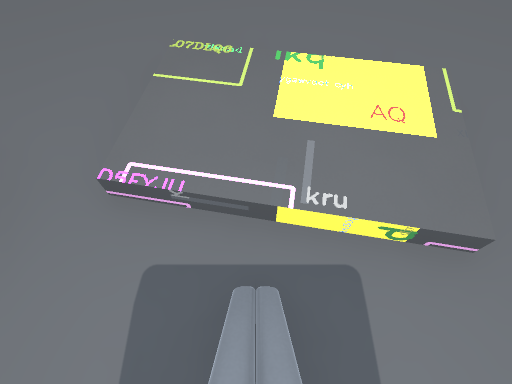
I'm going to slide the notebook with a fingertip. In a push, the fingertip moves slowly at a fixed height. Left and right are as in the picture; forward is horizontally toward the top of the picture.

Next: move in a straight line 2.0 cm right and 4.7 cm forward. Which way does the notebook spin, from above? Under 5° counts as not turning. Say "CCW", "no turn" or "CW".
CCW

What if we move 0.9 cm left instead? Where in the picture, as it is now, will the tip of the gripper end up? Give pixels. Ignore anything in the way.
(226, 297)
